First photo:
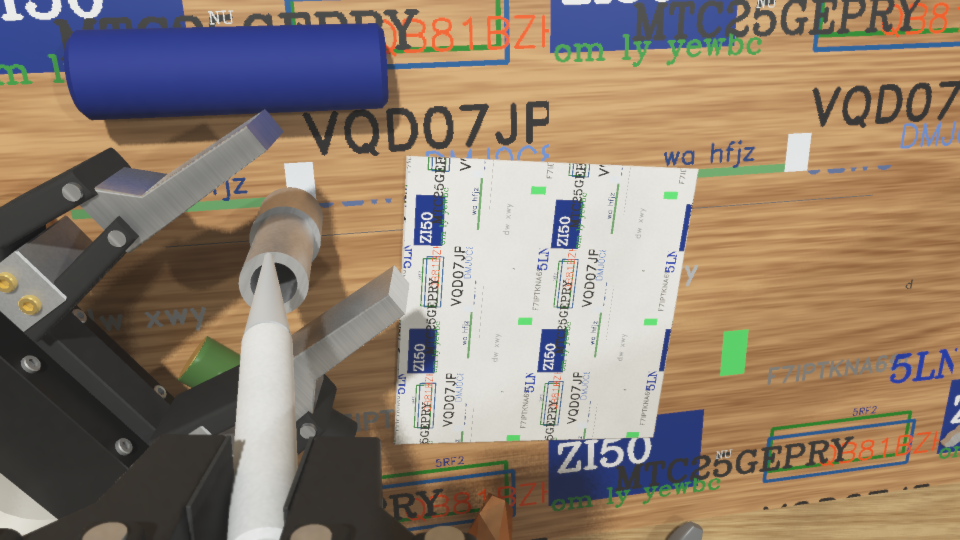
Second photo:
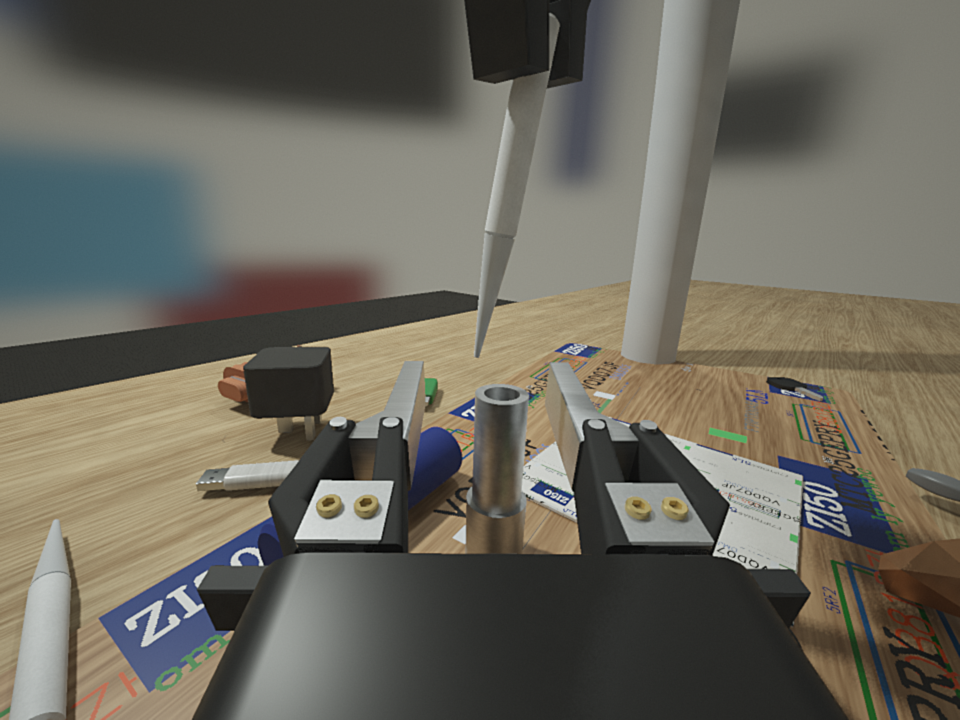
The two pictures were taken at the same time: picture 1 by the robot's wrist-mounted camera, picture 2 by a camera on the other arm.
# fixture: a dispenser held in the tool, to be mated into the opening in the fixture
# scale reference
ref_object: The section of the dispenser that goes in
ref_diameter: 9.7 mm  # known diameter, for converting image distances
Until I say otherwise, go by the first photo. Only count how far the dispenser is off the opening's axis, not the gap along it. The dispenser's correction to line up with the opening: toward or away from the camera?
Away

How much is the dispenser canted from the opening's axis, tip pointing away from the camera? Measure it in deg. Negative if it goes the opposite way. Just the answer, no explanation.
-6

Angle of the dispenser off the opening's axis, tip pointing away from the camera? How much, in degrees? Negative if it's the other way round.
-6

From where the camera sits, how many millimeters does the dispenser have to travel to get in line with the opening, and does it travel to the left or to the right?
3 mm, to the right

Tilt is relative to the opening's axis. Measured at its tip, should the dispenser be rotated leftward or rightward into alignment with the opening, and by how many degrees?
Rightward, 6°

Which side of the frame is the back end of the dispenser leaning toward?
Right
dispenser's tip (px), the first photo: (268, 256)
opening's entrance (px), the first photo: (273, 284)
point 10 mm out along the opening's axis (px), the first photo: (270, 297)
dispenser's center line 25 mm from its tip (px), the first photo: (267, 304)
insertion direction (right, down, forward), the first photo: [-0.17, -0.32, 0.93]
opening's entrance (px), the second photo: (501, 393)
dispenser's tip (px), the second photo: (476, 356)
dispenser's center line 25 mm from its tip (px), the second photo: (490, 285)
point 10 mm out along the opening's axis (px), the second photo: (503, 365)
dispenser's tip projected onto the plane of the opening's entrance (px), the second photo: (475, 385)
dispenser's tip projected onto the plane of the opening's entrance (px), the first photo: (272, 244)

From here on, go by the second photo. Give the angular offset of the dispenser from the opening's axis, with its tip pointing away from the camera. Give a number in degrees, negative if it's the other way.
1

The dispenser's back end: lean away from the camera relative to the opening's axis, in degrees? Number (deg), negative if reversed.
-1
